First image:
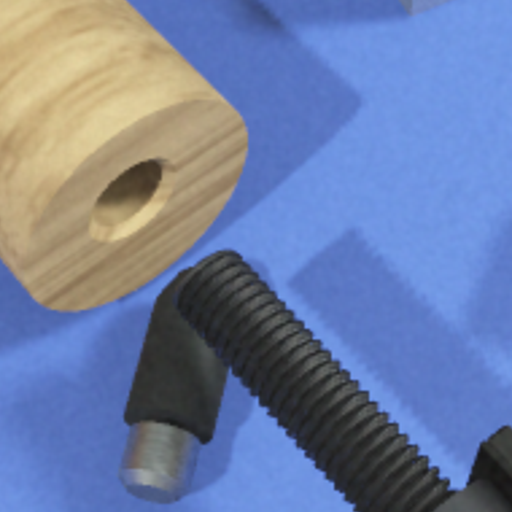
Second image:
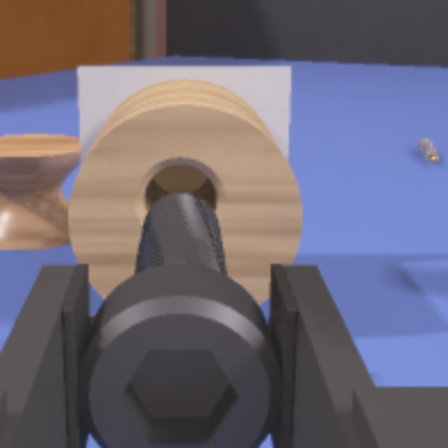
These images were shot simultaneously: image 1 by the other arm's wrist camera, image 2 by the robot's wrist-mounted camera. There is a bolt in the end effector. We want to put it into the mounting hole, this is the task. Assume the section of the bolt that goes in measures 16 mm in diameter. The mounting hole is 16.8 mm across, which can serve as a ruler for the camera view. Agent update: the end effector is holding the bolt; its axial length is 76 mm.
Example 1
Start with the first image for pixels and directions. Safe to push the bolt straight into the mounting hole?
Yes. It's lined up and straight, so push it straight in.
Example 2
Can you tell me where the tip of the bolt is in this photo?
(204, 279)
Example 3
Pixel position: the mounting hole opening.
(132, 200)
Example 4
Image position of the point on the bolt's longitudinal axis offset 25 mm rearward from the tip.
(290, 373)
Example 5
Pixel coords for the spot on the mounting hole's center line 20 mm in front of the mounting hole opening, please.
(196, 270)
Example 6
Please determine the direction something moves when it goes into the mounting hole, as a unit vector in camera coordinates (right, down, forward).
[-0.62, -0.68, 0.38]
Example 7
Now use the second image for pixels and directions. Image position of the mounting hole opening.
(180, 202)
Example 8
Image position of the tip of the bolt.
(180, 229)
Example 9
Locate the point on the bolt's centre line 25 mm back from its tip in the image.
(180, 266)
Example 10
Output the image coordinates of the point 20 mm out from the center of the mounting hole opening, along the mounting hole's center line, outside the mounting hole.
(180, 225)
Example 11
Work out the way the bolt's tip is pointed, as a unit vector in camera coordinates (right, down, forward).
[0.00, -0.29, 0.96]
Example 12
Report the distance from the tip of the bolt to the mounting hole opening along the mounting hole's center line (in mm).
22.4 mm
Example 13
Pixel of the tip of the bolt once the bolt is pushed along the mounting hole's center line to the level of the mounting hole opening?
(180, 202)
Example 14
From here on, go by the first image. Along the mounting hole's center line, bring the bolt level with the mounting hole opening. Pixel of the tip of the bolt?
(133, 200)
